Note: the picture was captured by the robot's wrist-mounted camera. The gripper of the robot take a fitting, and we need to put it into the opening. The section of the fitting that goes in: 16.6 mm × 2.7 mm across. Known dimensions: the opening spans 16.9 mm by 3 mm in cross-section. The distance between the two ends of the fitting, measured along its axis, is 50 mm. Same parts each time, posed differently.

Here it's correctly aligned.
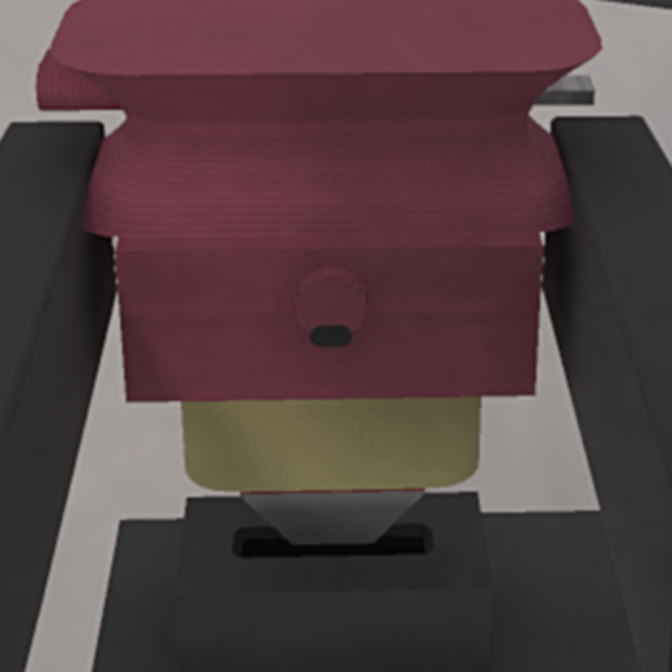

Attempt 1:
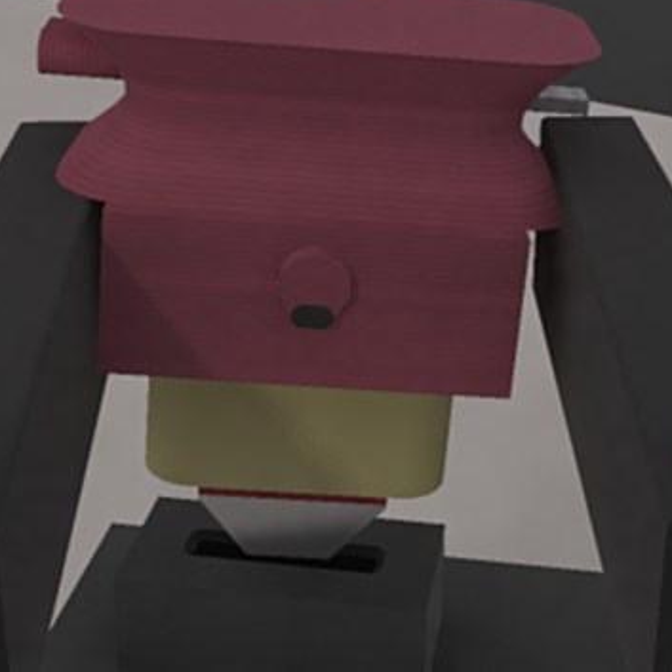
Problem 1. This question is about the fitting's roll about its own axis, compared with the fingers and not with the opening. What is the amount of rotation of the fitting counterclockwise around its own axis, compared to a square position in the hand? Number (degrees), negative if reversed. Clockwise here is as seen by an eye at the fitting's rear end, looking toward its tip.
0

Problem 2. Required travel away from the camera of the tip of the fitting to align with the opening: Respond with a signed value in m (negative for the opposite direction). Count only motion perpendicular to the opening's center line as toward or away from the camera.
0.0022

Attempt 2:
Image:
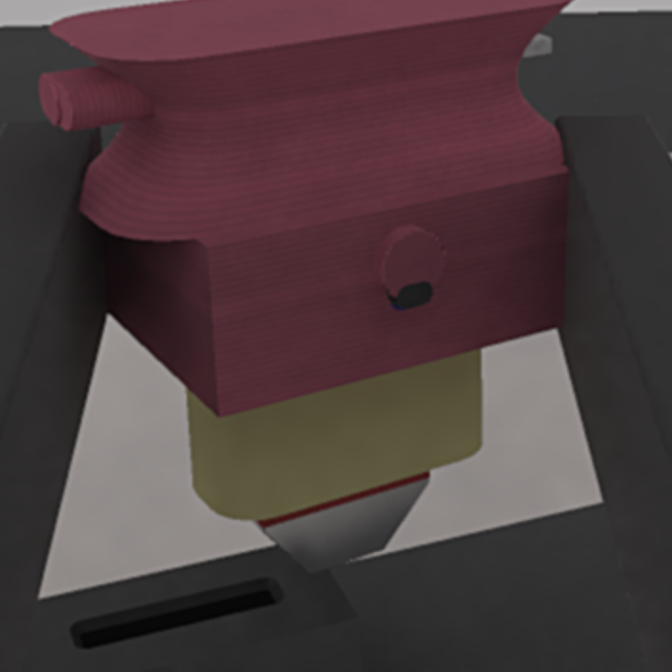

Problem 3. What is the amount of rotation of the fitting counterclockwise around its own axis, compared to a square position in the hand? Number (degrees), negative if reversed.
27

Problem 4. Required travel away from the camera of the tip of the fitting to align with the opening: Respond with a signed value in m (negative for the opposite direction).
-0.0041

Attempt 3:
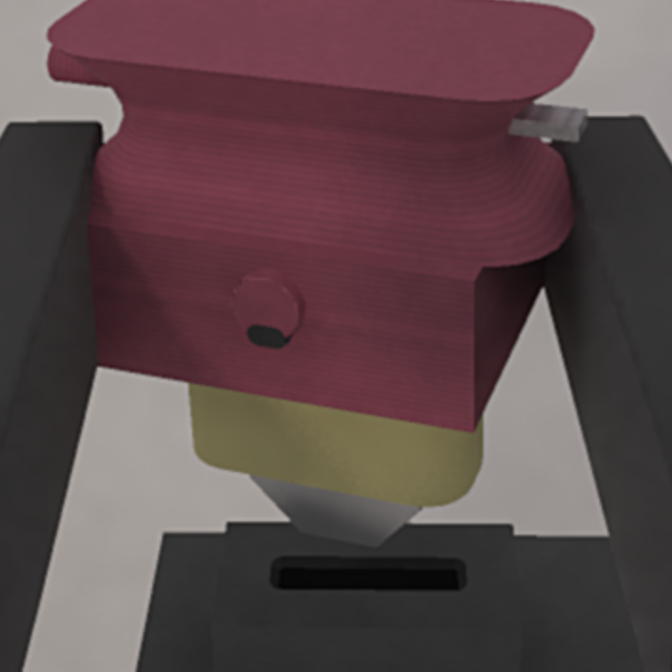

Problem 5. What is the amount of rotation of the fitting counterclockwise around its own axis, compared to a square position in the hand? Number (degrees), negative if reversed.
-21

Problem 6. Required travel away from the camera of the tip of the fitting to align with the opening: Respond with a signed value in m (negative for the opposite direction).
-0.0001

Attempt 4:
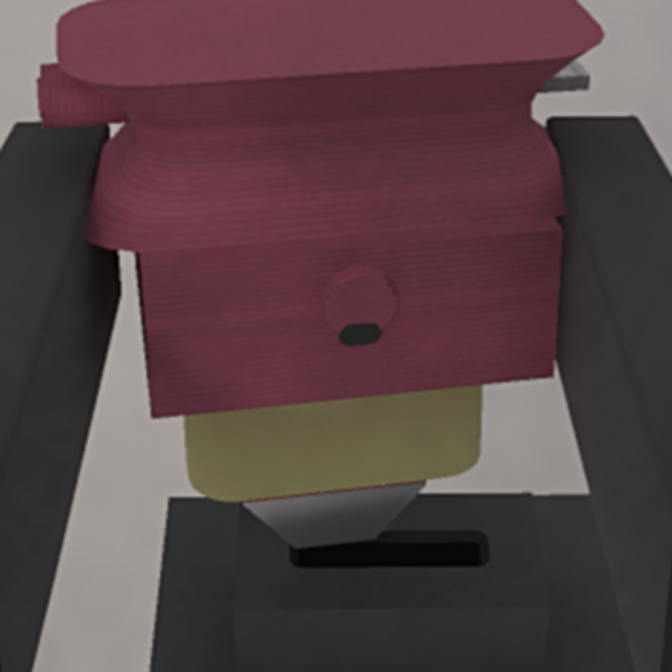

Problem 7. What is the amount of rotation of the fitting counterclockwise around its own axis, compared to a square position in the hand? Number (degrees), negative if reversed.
9

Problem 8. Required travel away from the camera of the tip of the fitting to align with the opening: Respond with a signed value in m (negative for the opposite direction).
-0.0003
